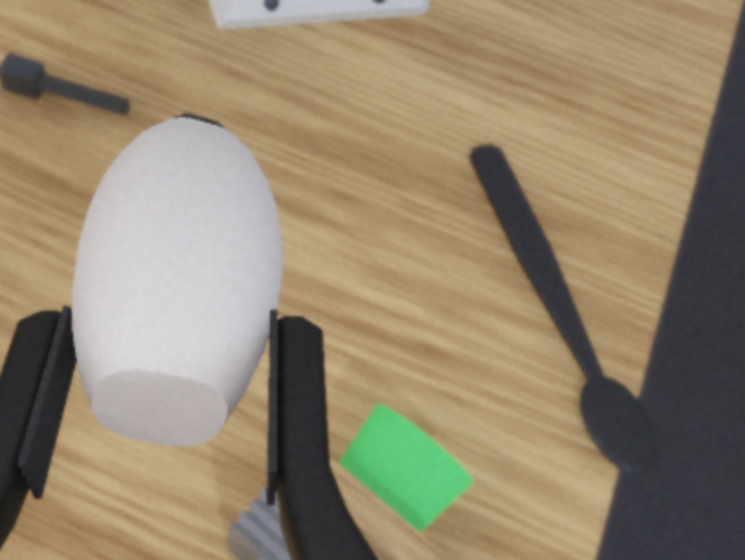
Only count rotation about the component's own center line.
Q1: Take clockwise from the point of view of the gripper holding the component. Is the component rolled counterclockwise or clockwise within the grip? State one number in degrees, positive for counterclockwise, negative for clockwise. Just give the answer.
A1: -16
